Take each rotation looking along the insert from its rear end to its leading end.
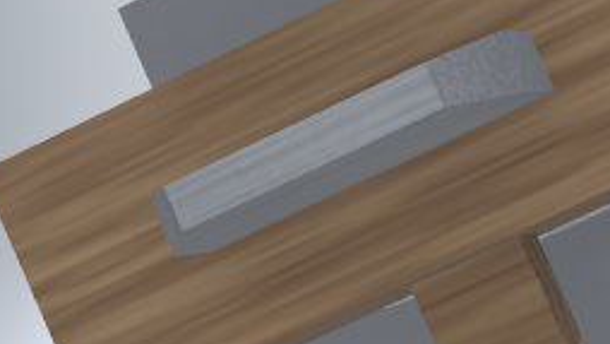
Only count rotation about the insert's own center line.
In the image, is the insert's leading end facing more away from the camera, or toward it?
toward
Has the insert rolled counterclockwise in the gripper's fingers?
no
